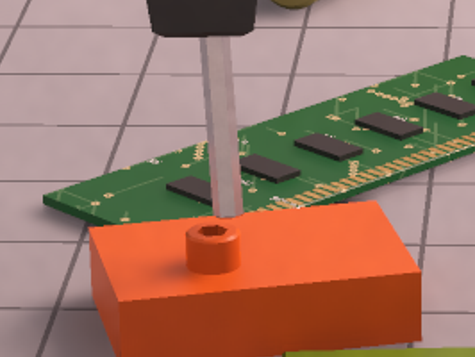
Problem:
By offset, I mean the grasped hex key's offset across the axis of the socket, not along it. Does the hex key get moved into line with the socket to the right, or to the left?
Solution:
left
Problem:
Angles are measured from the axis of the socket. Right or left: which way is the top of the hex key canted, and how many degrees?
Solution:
Left, 3 degrees
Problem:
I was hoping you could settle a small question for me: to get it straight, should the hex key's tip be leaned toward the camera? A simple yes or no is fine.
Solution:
No
